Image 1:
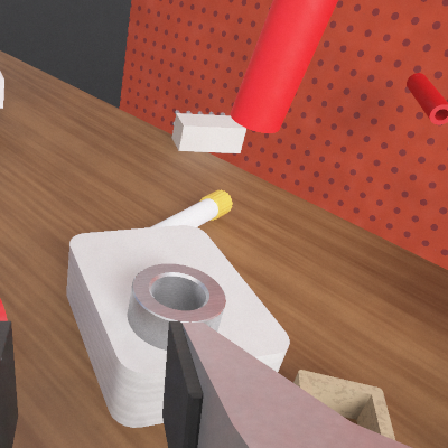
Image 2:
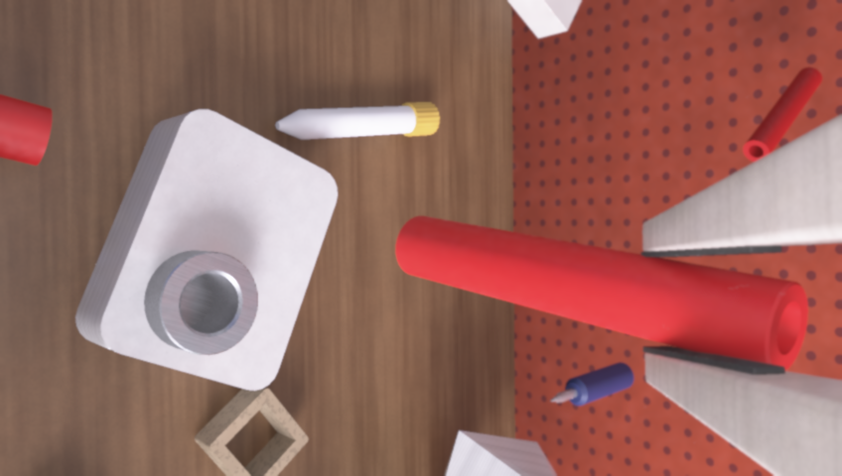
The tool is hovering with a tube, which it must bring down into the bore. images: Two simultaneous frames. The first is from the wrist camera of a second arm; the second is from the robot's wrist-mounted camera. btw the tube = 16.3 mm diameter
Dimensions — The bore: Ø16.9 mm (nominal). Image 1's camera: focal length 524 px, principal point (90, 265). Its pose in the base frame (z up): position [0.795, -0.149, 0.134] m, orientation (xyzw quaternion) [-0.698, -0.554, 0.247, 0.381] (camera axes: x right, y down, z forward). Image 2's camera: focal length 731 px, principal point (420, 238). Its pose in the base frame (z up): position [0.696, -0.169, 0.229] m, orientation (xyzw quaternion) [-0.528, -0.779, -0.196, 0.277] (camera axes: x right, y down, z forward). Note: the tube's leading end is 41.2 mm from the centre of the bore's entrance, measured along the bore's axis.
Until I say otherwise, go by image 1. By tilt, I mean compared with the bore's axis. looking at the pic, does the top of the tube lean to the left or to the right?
right
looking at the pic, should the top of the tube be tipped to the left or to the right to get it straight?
left
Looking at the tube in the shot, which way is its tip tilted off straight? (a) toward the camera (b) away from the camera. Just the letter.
b
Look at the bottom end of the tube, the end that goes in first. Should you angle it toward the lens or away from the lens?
toward
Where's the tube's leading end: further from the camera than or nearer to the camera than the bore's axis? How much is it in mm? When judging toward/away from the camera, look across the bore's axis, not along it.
further, 42.6 mm
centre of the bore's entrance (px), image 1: (178, 290)
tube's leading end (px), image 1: (254, 120)
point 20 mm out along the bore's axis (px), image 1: (191, 235)
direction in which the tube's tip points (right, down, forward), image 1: [-0.18, 0.74, 0.64]
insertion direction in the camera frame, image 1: [-0.08, 0.81, 0.59]
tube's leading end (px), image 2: (418, 245)
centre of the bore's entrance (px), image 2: (211, 303)
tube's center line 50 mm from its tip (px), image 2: (569, 279)
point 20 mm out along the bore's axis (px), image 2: (244, 309)
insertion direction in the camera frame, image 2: [-0.64, -0.01, 0.77]
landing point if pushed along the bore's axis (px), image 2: (335, 242)
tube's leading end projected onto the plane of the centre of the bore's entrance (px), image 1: (225, 229)
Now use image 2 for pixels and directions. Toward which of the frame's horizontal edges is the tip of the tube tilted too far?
Toward the top edge
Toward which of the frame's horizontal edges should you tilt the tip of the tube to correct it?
Toward the bottom edge
